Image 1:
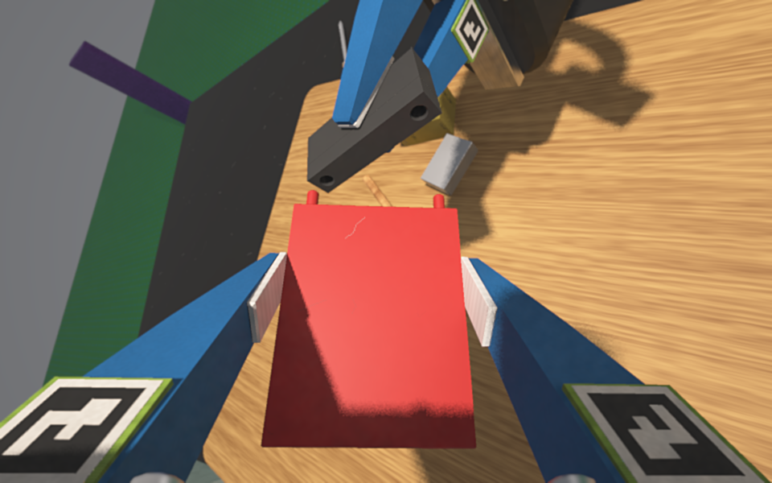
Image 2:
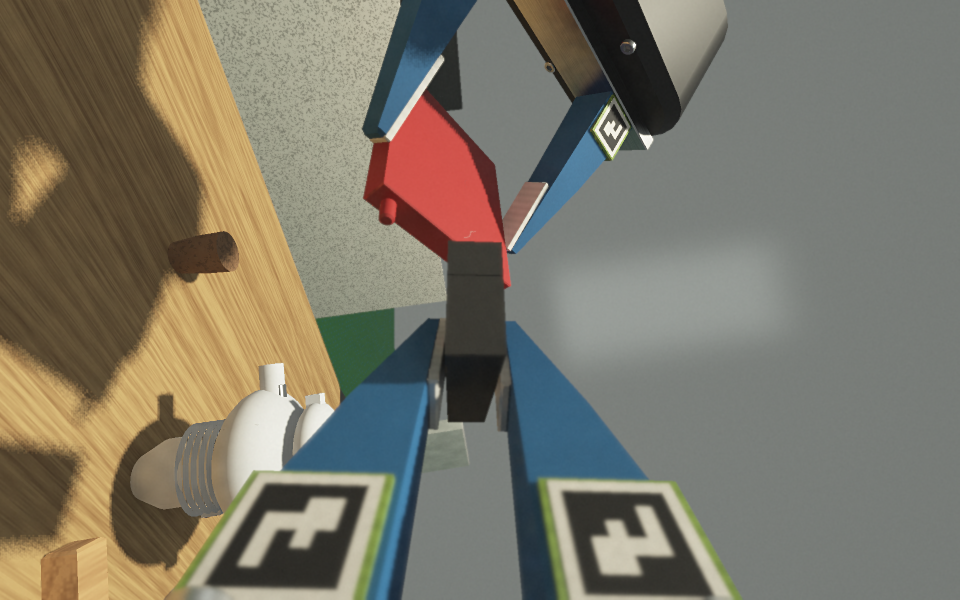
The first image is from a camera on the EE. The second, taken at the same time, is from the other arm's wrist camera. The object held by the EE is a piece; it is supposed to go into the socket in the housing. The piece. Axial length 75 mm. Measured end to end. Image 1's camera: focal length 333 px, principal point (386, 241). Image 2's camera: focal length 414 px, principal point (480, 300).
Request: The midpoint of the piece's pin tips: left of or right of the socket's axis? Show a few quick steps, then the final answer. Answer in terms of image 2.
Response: Tip at (446, 265), socket at (469, 304)
Gap along the axis ≈ 13.9 mm
Pushed straight in, it lands at (444, 310)
Its miss has a component of 24.9 px left
Scale that way ≈ 3.87 px/mm
Offset = 24.9 / 3.87 = 6.4 mm
So: left
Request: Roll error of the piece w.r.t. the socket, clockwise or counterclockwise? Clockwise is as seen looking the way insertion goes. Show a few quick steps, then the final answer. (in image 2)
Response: Across its tip, its midline runs from (441, 269) to (451, 262)
Matched to the socket, that would run from (439, 266) to (453, 265)
So it's rolled about 42° clockwise
So: clockwise
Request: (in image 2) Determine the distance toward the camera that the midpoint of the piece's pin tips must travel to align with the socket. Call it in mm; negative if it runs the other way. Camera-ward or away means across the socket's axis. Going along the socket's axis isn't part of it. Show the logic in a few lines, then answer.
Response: Image 2: tip at (446, 265), socket at (469, 304)
Image 1: tip at (376, 194), socket at (368, 150)
Let g be the gap along the axis, d the offset away from image 2's camera, and s the offset to the right in image 2
s ≈ -6.4 mm
In image 2 it looks 10.7 mm out along the axis: 0.89 g - 0.46 d - 0.02 s = 10.7
In image 1 it looks 14.9 mm out along the axis: 0.69 g + 0.44 d - 0.58 s = 14.9
Solving: g = 13.8 mm, d = 3.8 mm
So: 3.8
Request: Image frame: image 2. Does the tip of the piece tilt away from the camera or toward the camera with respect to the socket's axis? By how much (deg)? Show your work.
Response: Tip at (446, 265)
50 mm back along its center line: (445, 162)
If it were straight, that would be at (450, 140)
The difference has a component of 20.2 px away from the camera
At about 2.29 px/mm, that's 20.2 / 2.29 = 8.8 mm
Its rear end leans asin(8.8 / 50) = 10° that way, so its tip points toward the camera
So: toward, 10°
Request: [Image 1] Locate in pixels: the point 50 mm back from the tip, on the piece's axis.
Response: (372, 343)
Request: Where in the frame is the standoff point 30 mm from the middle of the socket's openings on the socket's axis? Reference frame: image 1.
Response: (376, 220)
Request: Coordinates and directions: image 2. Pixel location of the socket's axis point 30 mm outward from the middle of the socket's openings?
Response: (469, 212)
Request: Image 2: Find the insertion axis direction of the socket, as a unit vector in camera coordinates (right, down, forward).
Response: [0.01, 0.88, -0.47]
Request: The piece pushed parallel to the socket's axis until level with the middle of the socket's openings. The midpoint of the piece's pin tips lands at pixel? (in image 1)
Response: (373, 164)
